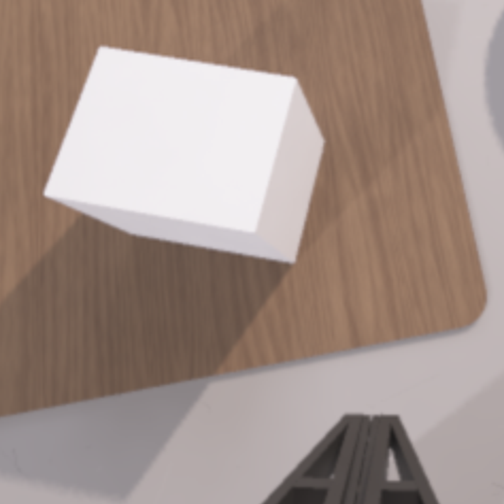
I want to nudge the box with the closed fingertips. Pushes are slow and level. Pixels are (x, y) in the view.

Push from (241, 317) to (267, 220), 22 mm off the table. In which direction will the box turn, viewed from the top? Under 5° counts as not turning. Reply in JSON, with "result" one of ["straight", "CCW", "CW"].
{"result": "CCW"}
